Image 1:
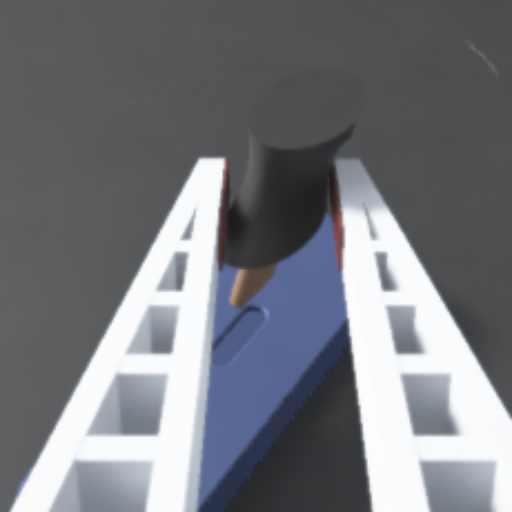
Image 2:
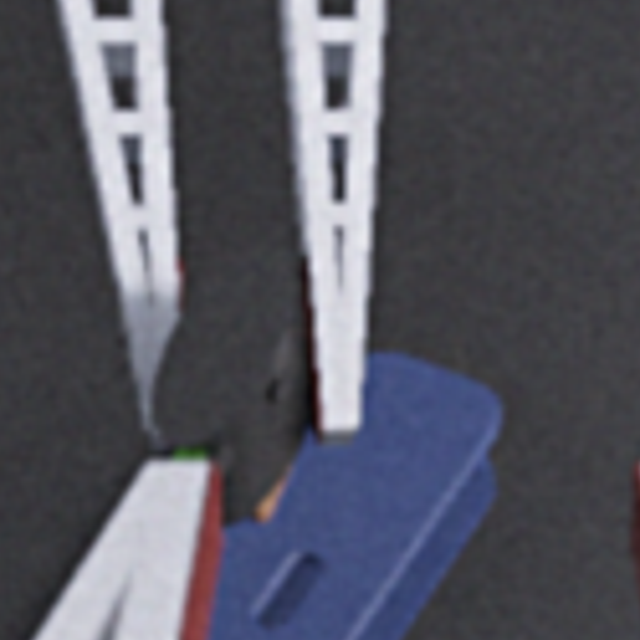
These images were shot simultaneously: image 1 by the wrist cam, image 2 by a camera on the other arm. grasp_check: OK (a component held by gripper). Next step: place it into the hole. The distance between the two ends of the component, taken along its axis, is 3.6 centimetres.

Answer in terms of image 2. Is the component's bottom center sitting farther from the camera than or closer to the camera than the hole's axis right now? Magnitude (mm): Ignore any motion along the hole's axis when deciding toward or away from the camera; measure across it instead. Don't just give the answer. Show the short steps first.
Image 2: bottom at x=274, y=484, hole at x=288, y=589
Image 1: bottom at x=252, y=288, hole at x=238, y=333
Let g be the gap along the axis, d the offset away from image 2's camera, and s the offset to the right in image 2
s ≈ -1.6 mm
In image 2 it looks 13.9 mm out along the axis: 0.64 g + 0.77 d = 13.9
In image 1 it looks 7.7 mm out along the axis: 0.51 g - 0.86 d + 0.02 s = 7.7
Solving: g = 19.0 mm, d = 2.3 mm
So: farther, 2.3 mm
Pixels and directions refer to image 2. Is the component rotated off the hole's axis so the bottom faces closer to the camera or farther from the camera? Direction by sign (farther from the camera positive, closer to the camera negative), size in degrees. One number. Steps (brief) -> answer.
Bottom at x=274, y=484
30 mm back along its center line: x=232, y=369
If it were straight, that would be at x=269, y=315
The difference has a component of 44.7 px closer to the camera
At about 5.78 px/mm, that's 44.7 / 5.78 = 7.7 mm
Its top leans asin(7.7 / 30) = 15° that way, so its bottom points farther from the camera
So: 15
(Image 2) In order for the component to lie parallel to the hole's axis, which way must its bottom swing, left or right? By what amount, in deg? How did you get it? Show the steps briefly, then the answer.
Bottom at x=274, y=484
30 mm back along its center line: x=232, y=369
If it were straight, that would be at x=269, y=315
The difference has a component of 37.9 px left
At about 8.37 px/mm, that's 37.9 / 8.37 = 4.5 mm
Its top leans asin(4.5 / 30) = 9° that way, so its bottom points right
So: left, 9°
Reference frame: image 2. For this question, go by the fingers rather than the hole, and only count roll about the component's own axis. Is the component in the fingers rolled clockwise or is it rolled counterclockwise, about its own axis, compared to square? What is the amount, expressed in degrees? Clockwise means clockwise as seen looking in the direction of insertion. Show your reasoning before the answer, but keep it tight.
Across its bottom, its midline runs from x=265, y=481 to x=282, y=487
Square in the fingers, that would run from x=265, y=485 to x=283, y=482
So it's rolled about 29° clockwise
So: clockwise, 29°
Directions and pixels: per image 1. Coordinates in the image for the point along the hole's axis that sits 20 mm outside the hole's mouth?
x=244, y=272
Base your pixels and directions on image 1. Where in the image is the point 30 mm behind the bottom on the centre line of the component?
x=299, y=139
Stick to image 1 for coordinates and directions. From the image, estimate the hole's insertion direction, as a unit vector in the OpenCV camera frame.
[-0.08, 0.62, 0.78]
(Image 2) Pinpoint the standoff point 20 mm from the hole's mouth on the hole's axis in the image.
x=286, y=491
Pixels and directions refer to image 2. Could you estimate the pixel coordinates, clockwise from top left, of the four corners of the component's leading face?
x=283, y=444, x=300, y=449, x=264, y=524, x=247, y=519
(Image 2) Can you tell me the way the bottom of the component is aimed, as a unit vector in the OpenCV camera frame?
[0.11, 0.42, 0.90]
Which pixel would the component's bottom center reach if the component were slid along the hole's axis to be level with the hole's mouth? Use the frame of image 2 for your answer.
x=277, y=577
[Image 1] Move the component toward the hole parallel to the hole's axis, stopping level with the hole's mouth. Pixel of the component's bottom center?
x=245, y=345
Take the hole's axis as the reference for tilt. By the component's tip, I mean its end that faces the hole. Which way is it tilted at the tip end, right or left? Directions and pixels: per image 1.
left
